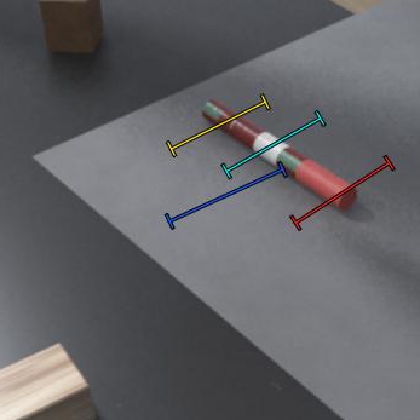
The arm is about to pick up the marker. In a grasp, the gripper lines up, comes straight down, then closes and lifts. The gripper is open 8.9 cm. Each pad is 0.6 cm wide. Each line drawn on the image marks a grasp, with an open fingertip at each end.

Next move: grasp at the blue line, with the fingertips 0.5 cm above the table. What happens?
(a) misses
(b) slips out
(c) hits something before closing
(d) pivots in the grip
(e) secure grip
c
